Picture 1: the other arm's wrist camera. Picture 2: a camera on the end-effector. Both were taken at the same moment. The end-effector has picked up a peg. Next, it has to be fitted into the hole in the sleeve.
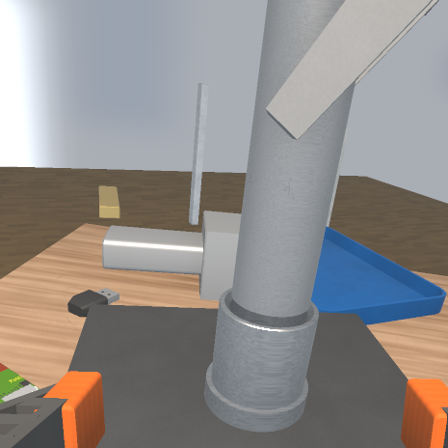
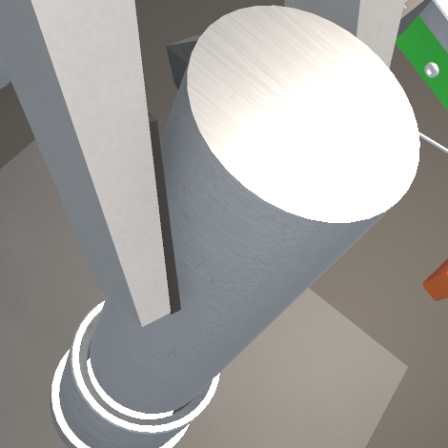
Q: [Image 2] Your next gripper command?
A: It's lined up and straight, so slide it straight in.

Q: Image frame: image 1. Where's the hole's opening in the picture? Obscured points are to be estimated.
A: (269, 304)

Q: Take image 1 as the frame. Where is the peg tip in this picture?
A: (270, 298)

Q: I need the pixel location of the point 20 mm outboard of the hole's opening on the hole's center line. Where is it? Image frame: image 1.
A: (277, 253)

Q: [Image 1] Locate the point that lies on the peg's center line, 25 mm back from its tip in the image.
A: (281, 231)

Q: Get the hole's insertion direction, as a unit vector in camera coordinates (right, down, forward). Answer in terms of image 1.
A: [-0.13, 0.90, 0.42]

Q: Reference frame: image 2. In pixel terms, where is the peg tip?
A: (151, 355)

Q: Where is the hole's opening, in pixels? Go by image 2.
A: (149, 359)

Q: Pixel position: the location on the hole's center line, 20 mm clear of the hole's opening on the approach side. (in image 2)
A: (168, 330)

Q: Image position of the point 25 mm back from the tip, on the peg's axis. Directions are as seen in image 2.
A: (175, 318)

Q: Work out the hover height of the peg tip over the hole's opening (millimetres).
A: 2.7 mm

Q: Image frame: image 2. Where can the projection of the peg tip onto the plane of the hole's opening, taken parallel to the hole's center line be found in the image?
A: (149, 358)

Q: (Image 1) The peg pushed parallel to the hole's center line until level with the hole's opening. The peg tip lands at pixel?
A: (269, 304)
